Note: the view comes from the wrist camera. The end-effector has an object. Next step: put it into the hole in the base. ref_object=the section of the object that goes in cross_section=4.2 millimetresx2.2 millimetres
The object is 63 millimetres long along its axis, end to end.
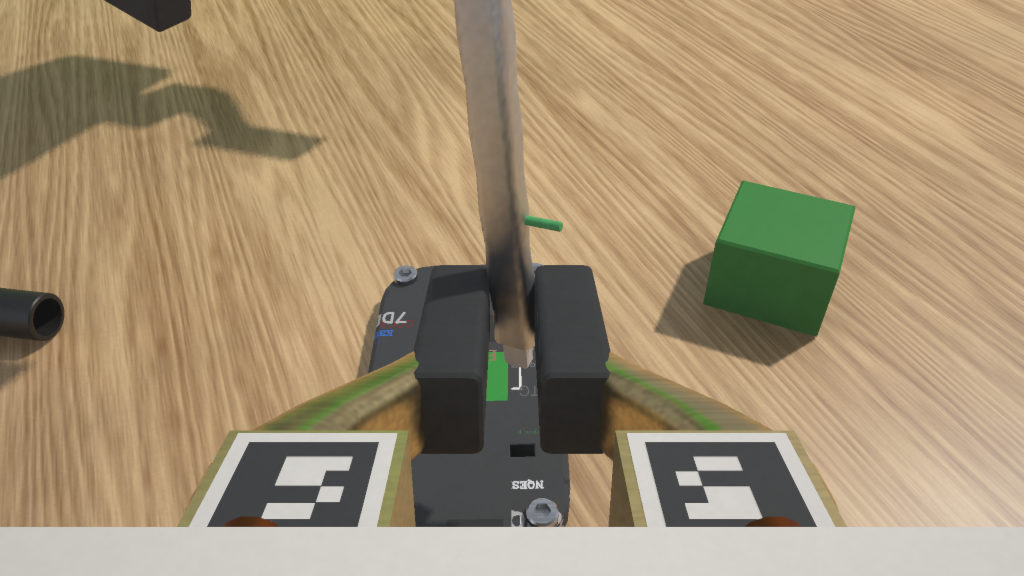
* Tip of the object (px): [519, 362]
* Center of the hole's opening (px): [522, 450]
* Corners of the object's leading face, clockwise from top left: [512, 356], [530, 361], [526, 369], [507, 363]
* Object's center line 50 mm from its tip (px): [491, 88]
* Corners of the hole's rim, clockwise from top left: [510, 444], [534, 443], [534, 456], [510, 456]
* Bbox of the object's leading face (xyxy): [507, 356, 530, 369]
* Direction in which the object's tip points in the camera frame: [0.08, 0.77, 0.64]
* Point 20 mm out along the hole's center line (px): [520, 384]
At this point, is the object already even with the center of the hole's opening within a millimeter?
No
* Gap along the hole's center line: 27.1 mm
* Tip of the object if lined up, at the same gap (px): [519, 357]
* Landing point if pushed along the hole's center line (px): [522, 454]
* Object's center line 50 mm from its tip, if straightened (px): [510, 99]
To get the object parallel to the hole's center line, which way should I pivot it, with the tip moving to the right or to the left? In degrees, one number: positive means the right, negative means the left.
-2.8
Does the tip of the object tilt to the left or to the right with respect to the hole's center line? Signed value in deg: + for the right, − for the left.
2.8
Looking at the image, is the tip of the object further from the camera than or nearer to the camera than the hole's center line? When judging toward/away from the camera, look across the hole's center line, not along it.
Nearer
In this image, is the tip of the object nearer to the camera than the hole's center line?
Yes
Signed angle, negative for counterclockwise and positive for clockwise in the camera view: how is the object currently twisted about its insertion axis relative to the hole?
24.5°
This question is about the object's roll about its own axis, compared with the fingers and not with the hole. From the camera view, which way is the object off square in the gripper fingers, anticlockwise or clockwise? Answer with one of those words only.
clockwise
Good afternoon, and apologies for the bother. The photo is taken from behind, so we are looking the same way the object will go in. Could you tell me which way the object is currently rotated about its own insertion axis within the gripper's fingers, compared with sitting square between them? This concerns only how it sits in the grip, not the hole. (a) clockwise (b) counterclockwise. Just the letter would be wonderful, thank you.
a
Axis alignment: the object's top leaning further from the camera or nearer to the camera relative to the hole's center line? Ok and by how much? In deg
Further, 3.5 degrees
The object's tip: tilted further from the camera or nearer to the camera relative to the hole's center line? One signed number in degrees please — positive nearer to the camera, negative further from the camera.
3.5
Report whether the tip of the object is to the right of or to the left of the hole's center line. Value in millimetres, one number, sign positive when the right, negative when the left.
-0.1
